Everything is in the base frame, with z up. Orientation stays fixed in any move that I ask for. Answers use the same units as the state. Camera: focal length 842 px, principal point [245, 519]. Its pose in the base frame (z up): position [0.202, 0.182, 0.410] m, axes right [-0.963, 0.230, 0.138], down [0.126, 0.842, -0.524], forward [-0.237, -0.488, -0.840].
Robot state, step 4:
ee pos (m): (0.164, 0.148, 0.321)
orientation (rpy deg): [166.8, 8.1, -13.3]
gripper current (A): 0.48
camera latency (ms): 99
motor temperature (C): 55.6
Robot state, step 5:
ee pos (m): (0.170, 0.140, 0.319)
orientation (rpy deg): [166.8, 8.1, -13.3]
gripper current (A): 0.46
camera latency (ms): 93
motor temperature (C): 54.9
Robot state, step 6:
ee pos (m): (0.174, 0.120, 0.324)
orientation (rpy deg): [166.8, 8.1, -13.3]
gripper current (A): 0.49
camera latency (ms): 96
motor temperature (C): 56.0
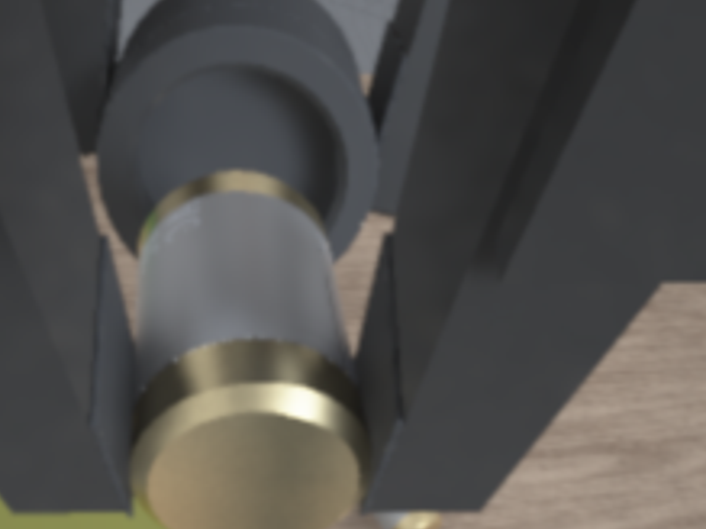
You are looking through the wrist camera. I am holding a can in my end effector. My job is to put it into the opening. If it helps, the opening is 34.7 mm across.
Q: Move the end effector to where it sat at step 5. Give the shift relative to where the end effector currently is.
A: (-0.004, 0.020, -0.005)
